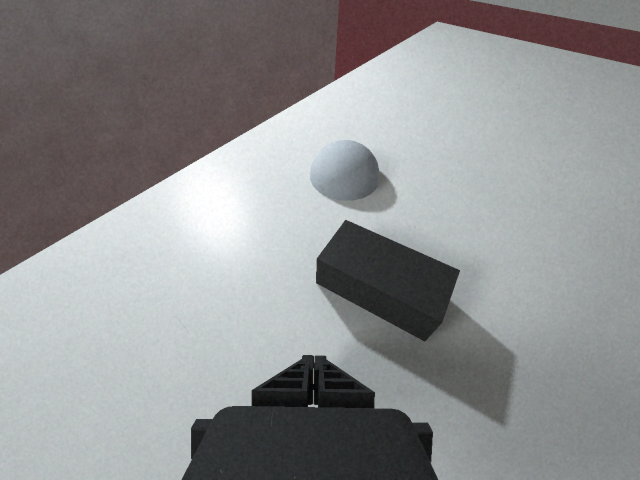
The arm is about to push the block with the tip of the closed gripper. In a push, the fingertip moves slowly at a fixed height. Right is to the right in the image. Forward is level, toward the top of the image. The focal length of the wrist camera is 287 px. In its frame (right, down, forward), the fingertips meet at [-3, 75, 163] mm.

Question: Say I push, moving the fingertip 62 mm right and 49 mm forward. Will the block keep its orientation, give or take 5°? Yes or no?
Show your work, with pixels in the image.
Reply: The push goes from [313, 371] to [406, 294].
In the image, it goes mostly right.
The center of mass is at [383, 277].
The push's line passes below the center of mass.
Pushing right, below the center of mass, turns it counterclockwise.
Answer: No
